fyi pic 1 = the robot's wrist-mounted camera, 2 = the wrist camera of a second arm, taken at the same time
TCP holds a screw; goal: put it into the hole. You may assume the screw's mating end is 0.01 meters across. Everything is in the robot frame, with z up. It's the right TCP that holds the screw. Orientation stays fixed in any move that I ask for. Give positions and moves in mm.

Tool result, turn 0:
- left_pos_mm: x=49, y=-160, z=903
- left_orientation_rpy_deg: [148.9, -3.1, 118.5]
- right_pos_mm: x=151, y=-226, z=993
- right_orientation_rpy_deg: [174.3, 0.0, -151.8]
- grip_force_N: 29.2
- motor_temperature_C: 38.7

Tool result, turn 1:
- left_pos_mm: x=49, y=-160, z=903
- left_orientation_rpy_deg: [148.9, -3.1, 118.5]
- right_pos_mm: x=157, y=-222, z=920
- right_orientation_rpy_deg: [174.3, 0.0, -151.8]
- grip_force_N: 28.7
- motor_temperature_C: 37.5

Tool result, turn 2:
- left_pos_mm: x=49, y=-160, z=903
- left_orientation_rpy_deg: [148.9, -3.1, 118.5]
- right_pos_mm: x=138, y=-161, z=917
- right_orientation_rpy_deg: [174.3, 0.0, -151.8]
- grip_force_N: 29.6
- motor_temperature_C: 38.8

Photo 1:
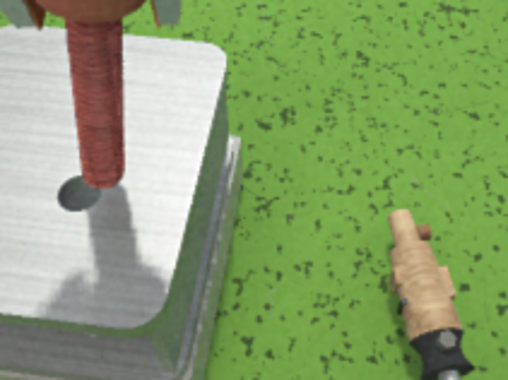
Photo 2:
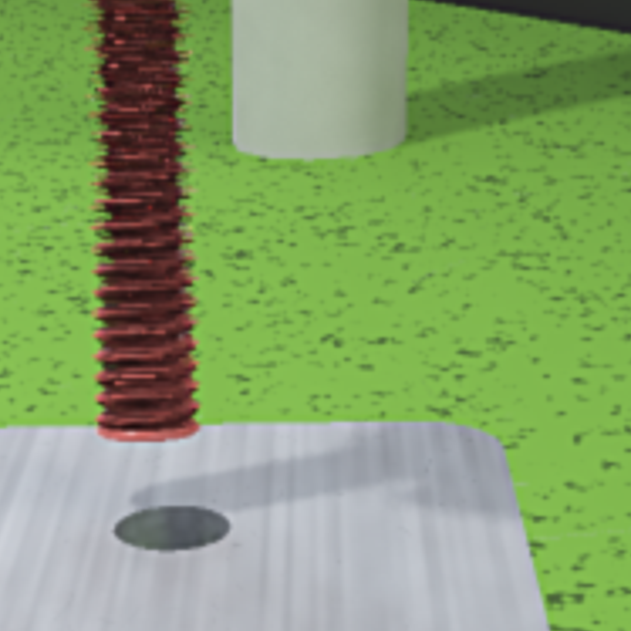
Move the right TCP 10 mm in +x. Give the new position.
x=148, y=-161, z=917
